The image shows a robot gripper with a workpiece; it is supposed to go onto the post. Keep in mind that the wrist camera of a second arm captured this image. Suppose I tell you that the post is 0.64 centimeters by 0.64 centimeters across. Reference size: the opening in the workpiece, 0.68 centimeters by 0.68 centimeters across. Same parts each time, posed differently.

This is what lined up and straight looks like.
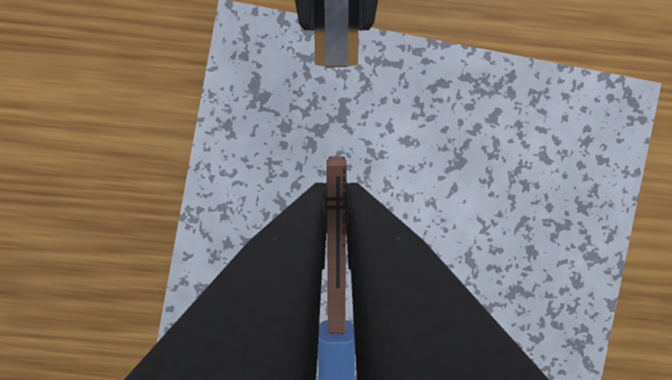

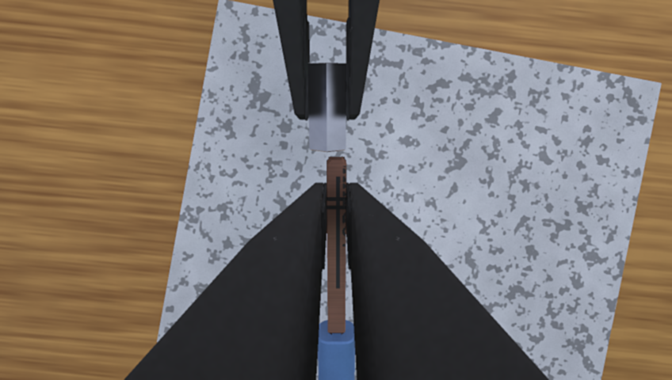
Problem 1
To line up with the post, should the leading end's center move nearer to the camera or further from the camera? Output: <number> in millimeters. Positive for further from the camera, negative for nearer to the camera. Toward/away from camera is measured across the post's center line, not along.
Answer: 1.2
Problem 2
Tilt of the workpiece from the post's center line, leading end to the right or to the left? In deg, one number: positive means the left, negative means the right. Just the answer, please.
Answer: 0.0
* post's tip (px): (336, 158)
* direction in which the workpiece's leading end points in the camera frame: [0.00, 0.96, 0.29]

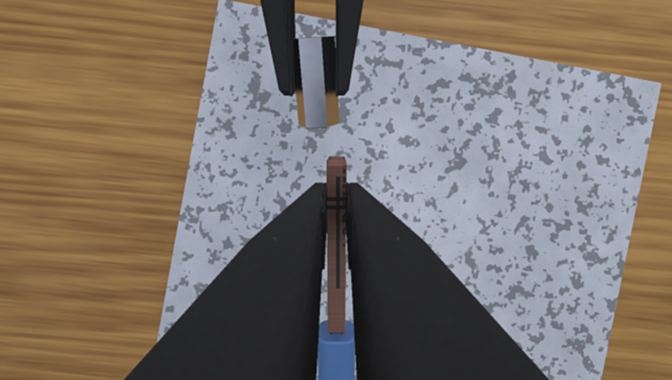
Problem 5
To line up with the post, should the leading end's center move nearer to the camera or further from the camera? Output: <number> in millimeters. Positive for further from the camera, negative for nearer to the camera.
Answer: 0.2
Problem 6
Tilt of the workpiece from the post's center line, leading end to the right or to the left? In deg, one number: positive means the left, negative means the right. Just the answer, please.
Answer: -3.4
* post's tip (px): (336, 158)
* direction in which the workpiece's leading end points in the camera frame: [0.06, 0.94, 0.34]

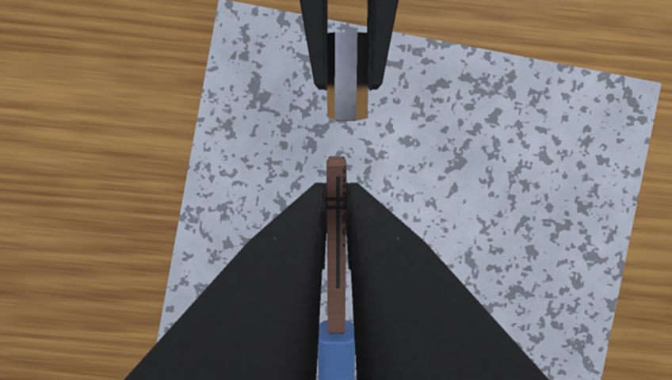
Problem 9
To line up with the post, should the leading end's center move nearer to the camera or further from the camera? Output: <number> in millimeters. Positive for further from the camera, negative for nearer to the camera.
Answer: -3.4
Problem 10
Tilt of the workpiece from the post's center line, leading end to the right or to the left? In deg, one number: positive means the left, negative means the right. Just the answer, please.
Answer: 0.1
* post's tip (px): (336, 158)
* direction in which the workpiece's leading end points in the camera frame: [0.00, 0.96, 0.29]

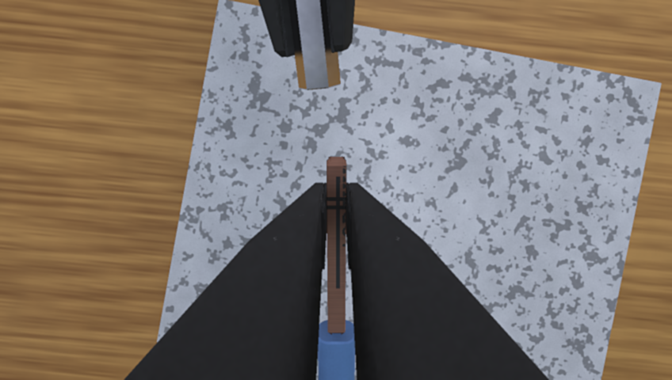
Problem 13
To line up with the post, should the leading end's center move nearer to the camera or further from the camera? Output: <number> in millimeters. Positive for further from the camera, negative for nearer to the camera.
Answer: -0.3
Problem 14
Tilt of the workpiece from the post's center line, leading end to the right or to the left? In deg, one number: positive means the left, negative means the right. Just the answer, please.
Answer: -5.6
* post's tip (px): (336, 158)
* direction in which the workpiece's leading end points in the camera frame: [0.10, 0.94, 0.34]

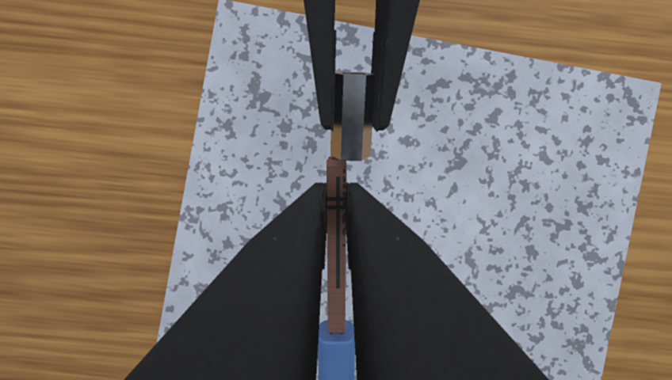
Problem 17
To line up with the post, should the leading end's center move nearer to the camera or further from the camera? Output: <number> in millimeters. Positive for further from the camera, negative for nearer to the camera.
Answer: 0.1
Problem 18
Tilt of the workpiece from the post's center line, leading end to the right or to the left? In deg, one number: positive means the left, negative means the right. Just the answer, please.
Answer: 1.8
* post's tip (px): (336, 158)
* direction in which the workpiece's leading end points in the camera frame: [-0.03, 0.94, 0.33]

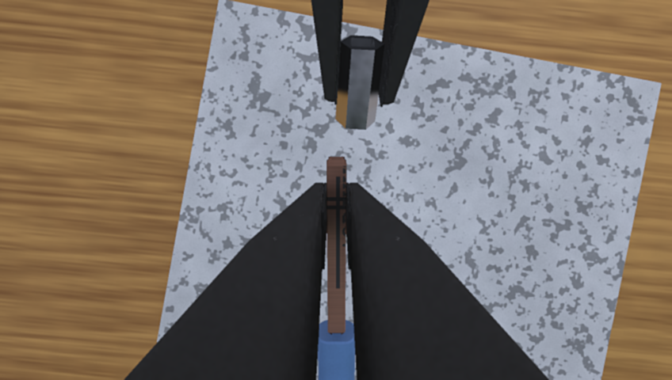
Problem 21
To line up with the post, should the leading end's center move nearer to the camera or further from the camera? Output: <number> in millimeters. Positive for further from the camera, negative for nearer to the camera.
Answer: -5.7
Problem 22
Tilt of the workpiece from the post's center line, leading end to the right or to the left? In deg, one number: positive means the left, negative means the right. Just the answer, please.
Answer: 3.5
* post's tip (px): (336, 158)
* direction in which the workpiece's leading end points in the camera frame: [-0.06, 0.78, 0.62]
